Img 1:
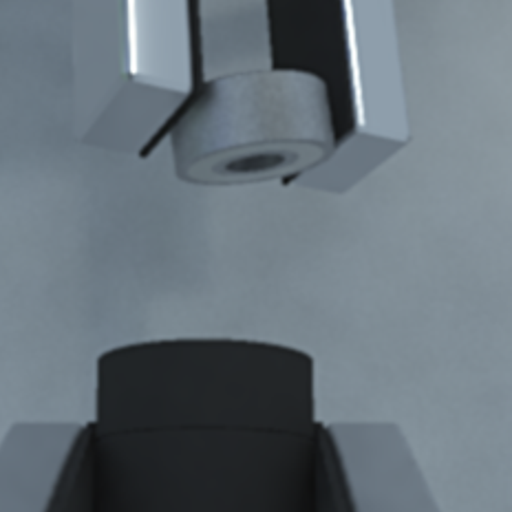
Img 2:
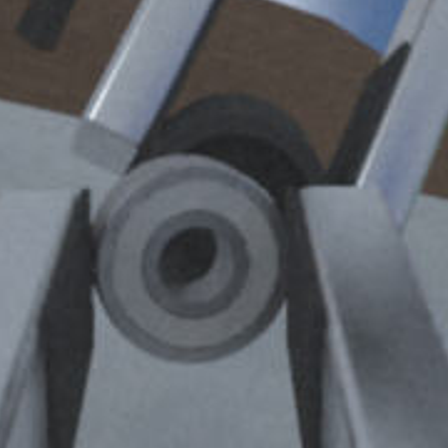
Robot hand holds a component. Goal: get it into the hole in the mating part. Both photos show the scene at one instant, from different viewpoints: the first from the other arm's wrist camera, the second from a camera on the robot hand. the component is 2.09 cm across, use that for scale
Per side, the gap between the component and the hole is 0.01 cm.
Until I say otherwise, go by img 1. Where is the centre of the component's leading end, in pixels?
(255, 163)
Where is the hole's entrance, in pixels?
(205, 363)
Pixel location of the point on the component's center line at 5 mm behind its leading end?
(249, 126)
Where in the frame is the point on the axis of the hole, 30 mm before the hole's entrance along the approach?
(206, 136)
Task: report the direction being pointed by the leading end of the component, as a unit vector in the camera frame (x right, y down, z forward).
[0.14, 0.98, -0.13]
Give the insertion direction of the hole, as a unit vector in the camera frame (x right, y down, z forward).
[0.00, 0.97, -0.26]
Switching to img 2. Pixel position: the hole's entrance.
(234, 213)
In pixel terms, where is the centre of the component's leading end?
(182, 249)
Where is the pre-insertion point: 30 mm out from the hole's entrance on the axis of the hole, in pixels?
(239, 271)
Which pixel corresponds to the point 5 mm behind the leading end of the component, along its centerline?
(189, 257)
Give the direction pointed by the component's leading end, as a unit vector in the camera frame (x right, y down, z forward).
[-0.18, -0.03, 0.98]
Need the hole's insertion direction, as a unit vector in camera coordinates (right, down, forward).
[0.00, -0.08, 1.00]
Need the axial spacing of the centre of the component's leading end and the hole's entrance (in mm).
27 mm
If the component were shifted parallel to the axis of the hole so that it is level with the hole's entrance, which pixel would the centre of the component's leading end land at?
(186, 201)
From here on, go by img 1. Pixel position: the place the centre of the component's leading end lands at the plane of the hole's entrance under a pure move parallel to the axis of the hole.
(256, 365)
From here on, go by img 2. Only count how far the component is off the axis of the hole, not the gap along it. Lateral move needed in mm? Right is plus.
6 mm
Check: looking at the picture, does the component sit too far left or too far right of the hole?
Too far left
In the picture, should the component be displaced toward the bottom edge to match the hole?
Yes
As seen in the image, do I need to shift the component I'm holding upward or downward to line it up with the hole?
downward
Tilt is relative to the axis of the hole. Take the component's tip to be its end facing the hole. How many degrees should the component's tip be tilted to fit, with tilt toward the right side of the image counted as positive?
10°
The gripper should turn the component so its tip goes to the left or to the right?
So the tip goes to the right.
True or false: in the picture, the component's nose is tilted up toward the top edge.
False
